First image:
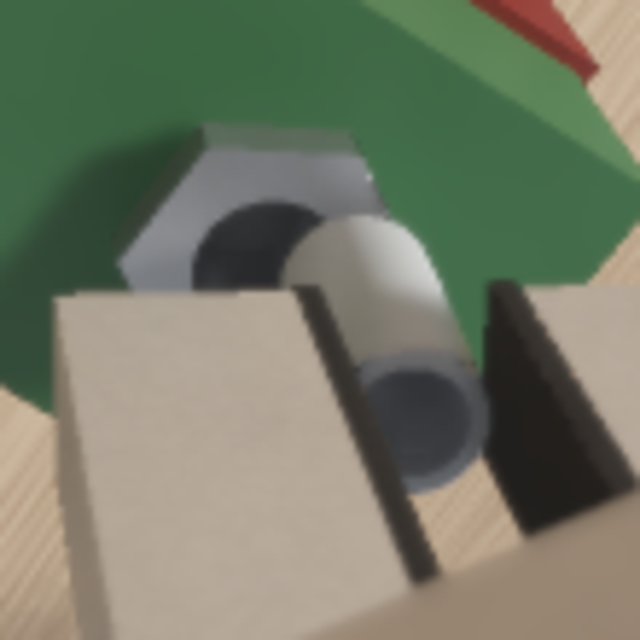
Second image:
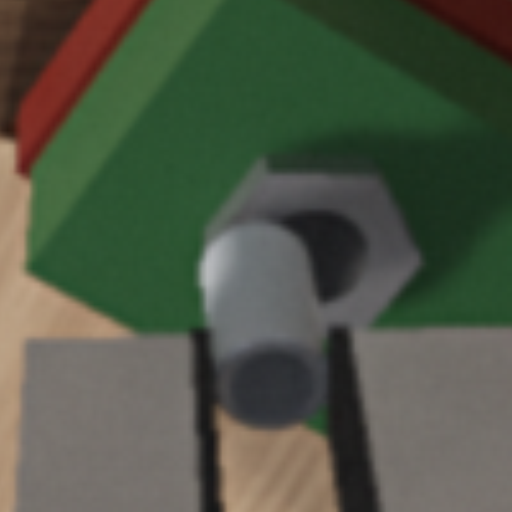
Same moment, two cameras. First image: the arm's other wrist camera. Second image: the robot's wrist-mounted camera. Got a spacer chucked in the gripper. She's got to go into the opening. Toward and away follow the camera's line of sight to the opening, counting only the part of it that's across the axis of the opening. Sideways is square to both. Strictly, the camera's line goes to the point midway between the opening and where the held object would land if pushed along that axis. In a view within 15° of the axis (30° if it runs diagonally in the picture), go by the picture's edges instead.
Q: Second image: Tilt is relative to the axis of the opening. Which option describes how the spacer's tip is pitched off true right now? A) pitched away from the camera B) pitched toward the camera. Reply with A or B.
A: B
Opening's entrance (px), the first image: [269, 271]
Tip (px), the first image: [356, 284]
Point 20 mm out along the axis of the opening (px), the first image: [333, 467]
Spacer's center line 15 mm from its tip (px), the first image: [408, 419]
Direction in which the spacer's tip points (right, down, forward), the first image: [-0.02, -0.27, 0.96]
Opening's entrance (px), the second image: [313, 257]
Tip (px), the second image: [255, 269]
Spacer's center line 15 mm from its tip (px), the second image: [272, 382]
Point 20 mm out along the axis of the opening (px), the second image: [338, 403]
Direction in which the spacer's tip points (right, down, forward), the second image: [-0.03, -0.44, 0.90]
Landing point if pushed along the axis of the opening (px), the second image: [254, 258]
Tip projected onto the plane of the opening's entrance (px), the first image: [350, 271]
